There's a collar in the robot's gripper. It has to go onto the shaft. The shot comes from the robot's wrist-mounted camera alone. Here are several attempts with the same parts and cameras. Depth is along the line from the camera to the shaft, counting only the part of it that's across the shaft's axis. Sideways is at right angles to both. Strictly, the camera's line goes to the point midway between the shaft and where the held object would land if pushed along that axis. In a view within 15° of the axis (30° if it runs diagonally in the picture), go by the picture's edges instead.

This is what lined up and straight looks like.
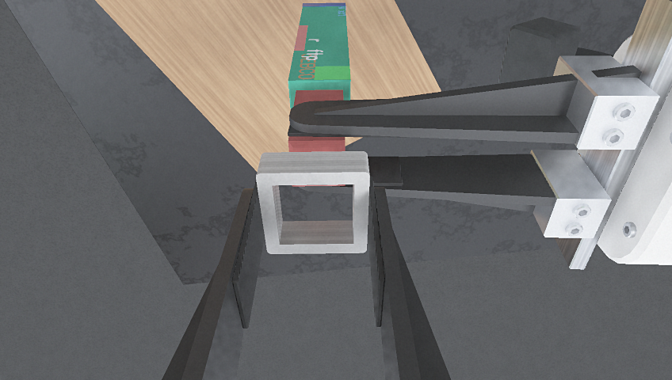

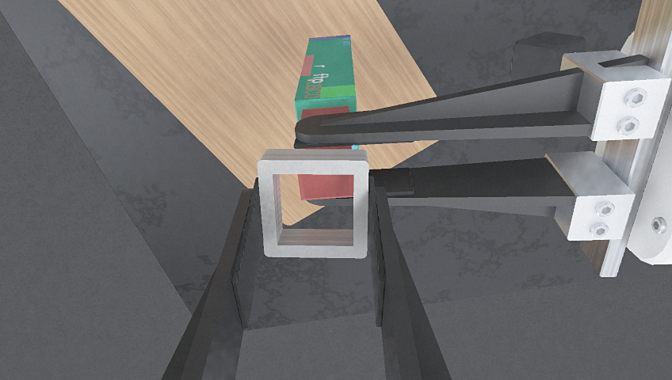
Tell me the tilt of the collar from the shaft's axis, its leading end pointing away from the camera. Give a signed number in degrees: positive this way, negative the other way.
8.6
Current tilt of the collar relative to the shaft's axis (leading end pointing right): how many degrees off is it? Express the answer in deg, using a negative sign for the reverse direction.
2.8
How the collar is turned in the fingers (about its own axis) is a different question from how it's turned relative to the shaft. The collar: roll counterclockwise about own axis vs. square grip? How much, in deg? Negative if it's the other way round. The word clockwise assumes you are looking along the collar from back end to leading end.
-0.2
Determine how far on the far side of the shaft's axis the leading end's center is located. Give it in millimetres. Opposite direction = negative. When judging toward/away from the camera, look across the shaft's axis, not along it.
0.6
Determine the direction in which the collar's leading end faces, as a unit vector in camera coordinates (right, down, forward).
[0.04, -0.38, 0.92]

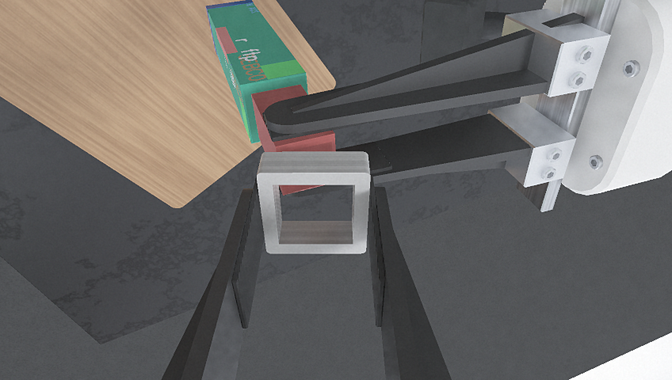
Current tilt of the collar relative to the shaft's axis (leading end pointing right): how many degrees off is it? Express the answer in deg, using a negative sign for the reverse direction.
18.1
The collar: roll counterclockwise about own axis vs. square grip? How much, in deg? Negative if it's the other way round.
-0.8
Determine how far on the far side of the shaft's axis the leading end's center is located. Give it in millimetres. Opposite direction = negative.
5.6
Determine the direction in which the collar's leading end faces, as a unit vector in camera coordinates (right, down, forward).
[0.00, -0.61, 0.79]

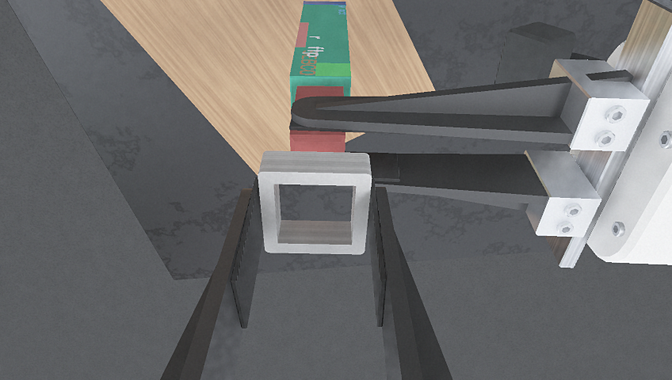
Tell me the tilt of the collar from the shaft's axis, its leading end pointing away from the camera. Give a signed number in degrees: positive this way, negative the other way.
0.0
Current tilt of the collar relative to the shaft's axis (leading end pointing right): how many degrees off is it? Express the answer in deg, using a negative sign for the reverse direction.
0.0
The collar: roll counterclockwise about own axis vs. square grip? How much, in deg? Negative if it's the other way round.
-2.5
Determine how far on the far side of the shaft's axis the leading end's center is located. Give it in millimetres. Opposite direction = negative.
0.0
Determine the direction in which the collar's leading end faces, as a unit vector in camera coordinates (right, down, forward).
[0.00, -0.61, 0.79]

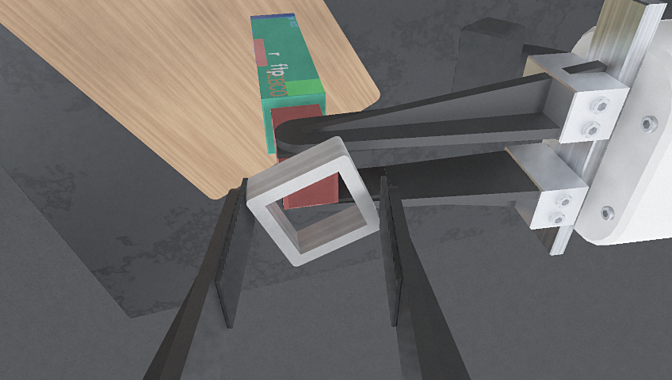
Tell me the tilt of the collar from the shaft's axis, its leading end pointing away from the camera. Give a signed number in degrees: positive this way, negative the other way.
0.0
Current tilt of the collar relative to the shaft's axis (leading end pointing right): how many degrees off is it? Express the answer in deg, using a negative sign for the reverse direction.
0.0
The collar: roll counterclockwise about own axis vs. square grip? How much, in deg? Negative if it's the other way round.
22.6
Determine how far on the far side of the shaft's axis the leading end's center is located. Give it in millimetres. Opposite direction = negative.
-1.9
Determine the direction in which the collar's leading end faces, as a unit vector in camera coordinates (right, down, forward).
[-0.19, -0.59, 0.78]

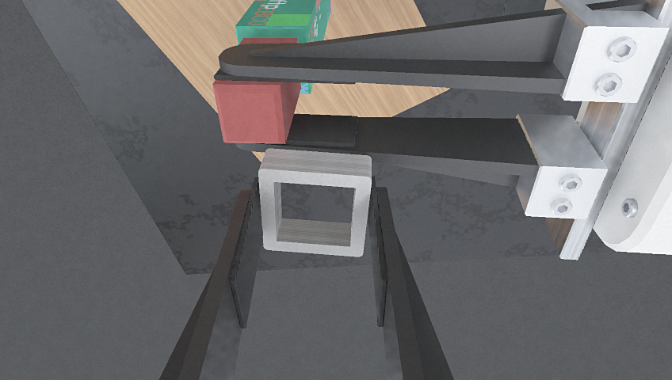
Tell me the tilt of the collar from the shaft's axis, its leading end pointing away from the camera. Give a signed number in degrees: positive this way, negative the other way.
0.0
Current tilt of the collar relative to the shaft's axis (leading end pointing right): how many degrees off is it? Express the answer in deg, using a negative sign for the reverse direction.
0.0
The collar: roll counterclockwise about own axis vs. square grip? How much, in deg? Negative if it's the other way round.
-3.5
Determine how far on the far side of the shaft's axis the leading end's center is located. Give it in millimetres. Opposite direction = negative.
17.2
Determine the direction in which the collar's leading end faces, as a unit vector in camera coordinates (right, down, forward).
[0.06, -0.61, 0.79]

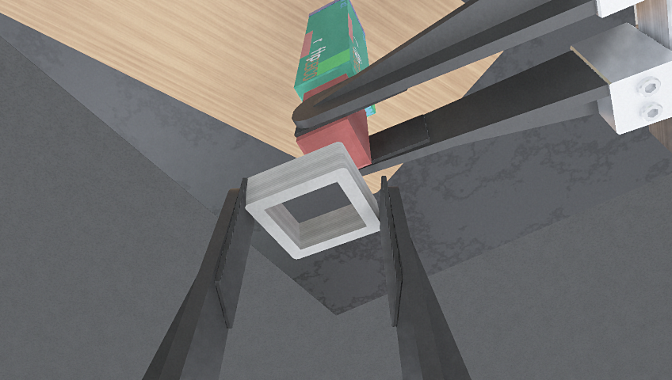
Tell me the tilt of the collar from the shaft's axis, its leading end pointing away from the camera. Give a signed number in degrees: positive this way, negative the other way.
-10.7
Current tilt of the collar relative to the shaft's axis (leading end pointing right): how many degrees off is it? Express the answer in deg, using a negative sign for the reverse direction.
-7.3
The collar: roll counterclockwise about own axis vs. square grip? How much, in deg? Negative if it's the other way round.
23.1
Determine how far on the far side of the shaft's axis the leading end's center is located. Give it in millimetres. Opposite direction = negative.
4.9
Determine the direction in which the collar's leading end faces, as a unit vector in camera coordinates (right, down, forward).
[-0.11, -0.73, 0.68]

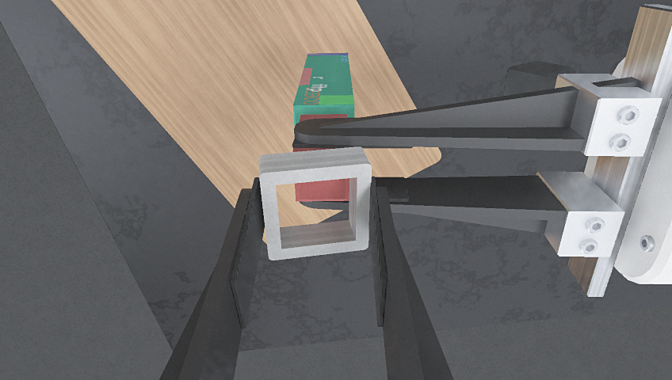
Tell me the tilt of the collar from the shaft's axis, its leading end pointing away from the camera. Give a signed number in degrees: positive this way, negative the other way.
-4.3
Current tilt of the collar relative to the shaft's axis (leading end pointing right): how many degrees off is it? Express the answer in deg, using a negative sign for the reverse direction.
-10.0
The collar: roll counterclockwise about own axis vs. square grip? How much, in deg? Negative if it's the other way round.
-0.4
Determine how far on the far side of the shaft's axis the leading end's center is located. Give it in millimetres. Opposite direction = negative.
0.5
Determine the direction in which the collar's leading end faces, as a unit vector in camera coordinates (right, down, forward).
[-0.17, -0.53, 0.83]
